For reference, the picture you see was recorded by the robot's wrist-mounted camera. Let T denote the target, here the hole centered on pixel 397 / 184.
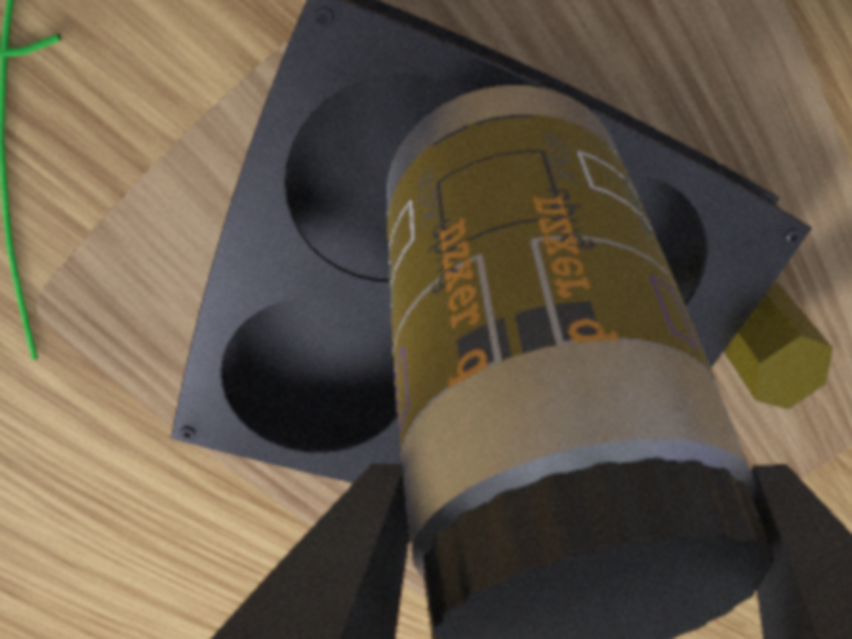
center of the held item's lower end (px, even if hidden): (503, 183)
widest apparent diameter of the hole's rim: 226 px
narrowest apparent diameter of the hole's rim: 207 px
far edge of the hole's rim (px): (423, 279)
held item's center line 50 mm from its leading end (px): (537, 331)
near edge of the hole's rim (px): (370, 77)
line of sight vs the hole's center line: 23°
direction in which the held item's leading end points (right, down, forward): [-0.22, -0.78, 0.59]
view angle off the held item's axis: 37°
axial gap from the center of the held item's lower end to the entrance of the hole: 11.1 mm
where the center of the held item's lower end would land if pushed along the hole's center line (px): (497, 167)
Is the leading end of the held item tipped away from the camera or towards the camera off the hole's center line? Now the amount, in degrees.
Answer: towards, 13°
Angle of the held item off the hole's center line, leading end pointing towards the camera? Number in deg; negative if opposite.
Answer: +13
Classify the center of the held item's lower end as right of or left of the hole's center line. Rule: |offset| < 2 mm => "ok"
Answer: right
